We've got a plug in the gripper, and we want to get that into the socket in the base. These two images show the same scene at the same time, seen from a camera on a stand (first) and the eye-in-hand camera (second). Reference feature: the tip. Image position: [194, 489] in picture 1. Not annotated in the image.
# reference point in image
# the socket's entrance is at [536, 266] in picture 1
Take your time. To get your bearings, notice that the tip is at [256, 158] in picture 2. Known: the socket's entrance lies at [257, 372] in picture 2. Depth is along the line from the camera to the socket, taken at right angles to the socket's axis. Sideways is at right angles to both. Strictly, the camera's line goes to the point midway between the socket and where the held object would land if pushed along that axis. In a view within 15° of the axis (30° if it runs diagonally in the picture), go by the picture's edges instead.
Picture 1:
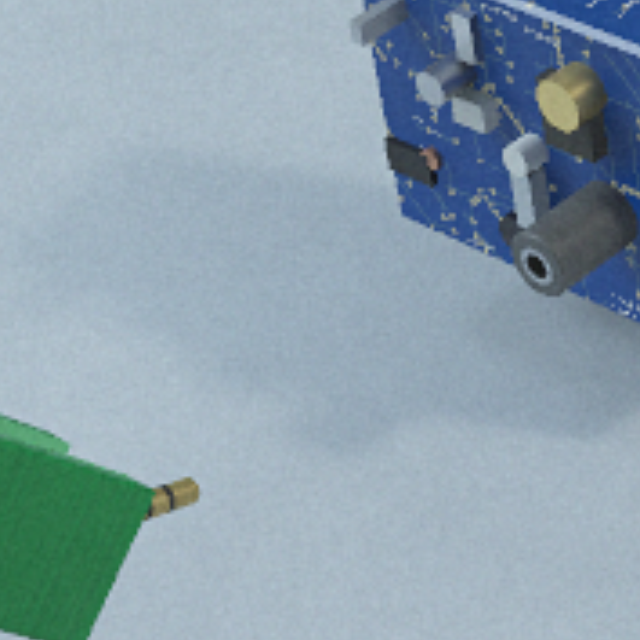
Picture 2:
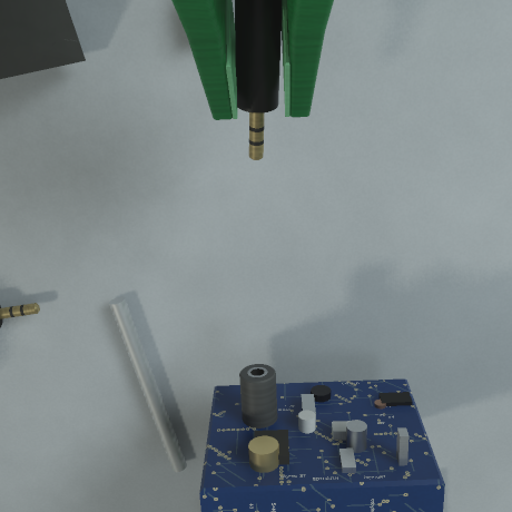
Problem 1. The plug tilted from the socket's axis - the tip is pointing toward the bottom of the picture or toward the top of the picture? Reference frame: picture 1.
Down
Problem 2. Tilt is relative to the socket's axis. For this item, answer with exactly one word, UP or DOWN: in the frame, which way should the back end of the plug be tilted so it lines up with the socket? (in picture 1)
DOWN
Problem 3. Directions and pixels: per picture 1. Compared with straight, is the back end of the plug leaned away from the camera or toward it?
Toward the camera
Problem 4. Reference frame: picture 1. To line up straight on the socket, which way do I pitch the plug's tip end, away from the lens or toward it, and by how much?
Toward the lens, 8°
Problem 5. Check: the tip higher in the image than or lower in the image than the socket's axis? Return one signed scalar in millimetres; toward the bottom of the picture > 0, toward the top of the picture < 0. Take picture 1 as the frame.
-2.7
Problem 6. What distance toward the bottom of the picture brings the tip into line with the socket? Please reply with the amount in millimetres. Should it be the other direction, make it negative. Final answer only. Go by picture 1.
2.7
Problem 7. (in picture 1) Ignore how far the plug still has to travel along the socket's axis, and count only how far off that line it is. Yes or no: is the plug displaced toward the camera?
No
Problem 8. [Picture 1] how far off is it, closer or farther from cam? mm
farther, 0.8 mm
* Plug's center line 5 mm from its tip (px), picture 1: [162, 500]
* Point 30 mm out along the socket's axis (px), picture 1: [380, 380]
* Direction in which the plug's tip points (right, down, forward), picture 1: [0.73, -0.19, 0.65]
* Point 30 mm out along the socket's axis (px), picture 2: [252, 272]
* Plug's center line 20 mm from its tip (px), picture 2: [257, 78]
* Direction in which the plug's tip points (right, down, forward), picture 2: [-0.04, 0.79, 0.61]
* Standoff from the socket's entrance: 60.5 mm
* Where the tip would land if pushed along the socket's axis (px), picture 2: [266, 374]
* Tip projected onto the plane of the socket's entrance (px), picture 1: [522, 252]
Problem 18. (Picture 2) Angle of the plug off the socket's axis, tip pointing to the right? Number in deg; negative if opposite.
-3
